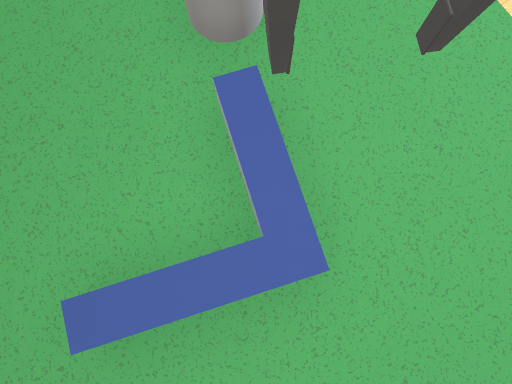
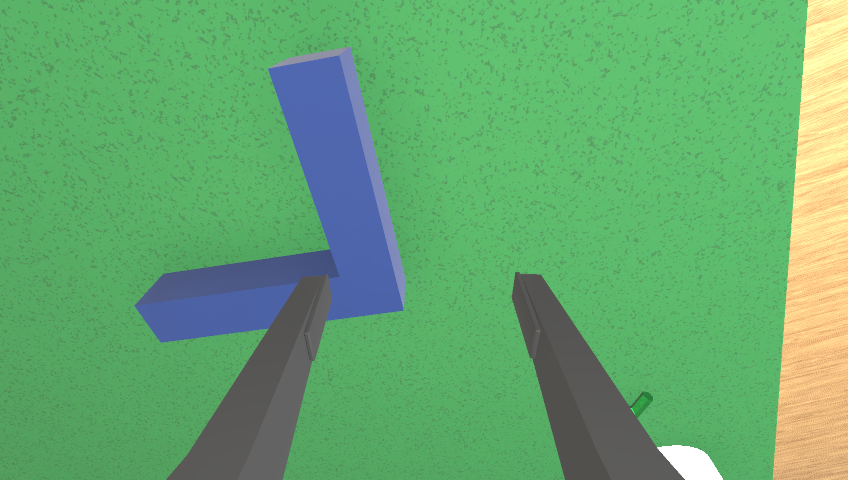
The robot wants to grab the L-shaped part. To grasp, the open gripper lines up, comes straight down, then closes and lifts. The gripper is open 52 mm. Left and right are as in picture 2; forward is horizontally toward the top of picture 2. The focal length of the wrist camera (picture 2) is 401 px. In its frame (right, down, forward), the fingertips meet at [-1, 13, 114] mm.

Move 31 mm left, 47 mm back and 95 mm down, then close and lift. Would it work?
Yes.

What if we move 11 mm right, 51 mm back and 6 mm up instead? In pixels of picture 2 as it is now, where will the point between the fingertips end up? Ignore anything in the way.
[455, 415]

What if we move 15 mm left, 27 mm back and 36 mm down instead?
[382, 283]
